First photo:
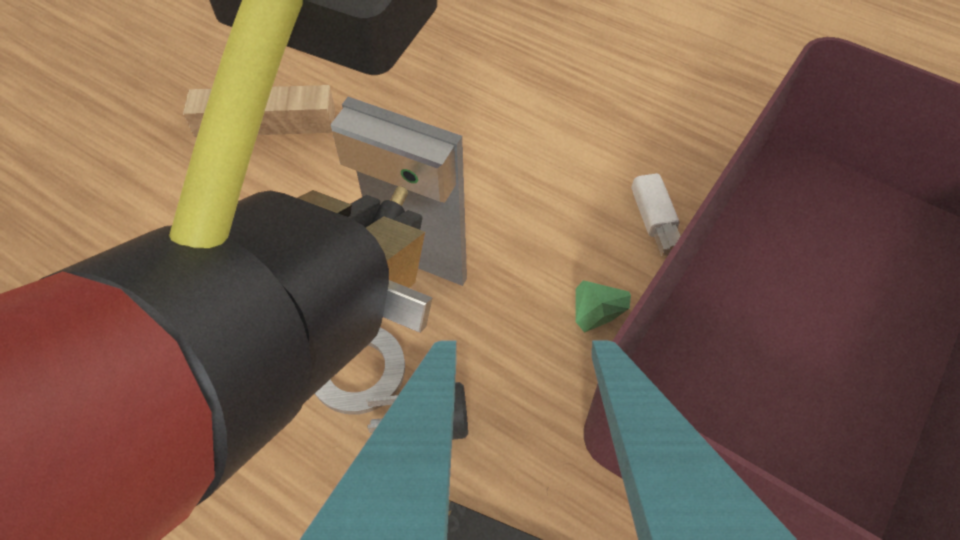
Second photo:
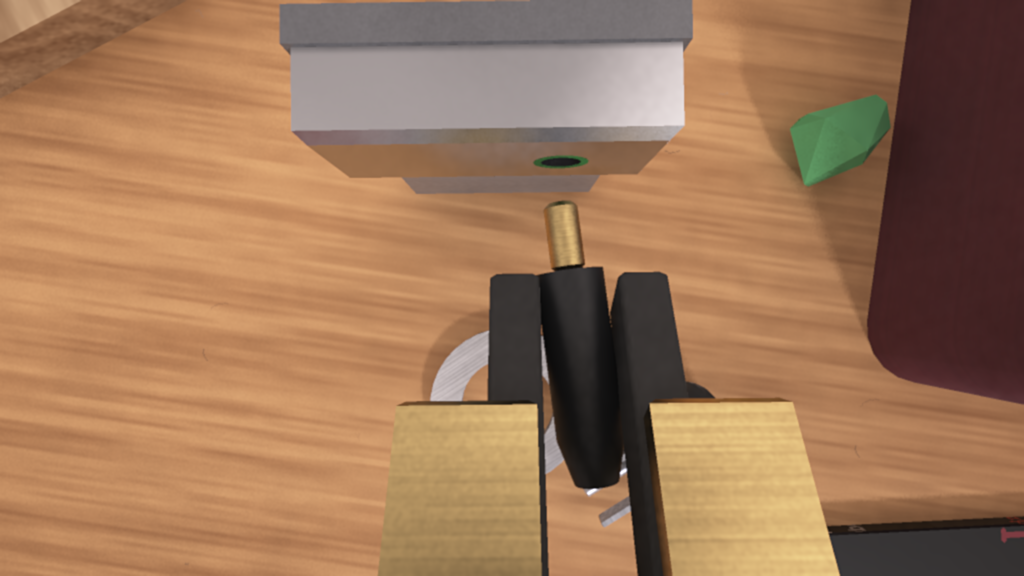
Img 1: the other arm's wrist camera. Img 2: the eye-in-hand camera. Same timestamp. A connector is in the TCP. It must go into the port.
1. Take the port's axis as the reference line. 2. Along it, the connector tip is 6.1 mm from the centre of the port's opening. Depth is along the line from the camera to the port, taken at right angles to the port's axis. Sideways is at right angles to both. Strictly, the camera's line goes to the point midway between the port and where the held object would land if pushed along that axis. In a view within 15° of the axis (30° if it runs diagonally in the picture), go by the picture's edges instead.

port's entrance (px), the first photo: (409, 176)
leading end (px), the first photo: (402, 189)
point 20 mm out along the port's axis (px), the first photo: (386, 210)
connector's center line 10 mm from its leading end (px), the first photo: (394, 207)
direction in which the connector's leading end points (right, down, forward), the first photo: [0.31, -0.79, 0.53]
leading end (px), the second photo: (559, 203)
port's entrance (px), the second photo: (560, 162)
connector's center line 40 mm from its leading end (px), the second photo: (593, 454)
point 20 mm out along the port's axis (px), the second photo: (562, 290)
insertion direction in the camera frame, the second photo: [-0.01, -1.00, 0.02]
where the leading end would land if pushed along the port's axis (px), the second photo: (559, 165)
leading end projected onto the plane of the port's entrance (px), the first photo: (409, 179)
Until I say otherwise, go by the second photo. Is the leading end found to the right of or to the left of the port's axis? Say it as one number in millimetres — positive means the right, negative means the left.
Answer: -0.3
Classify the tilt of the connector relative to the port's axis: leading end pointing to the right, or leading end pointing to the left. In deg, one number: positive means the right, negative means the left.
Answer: -7
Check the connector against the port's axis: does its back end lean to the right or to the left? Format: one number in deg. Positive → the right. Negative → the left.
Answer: 7
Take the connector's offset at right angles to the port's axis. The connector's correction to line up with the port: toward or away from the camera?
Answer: Toward
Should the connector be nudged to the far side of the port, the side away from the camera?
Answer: No
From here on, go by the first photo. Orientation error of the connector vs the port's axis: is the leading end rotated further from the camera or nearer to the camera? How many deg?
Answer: further, 4 deg
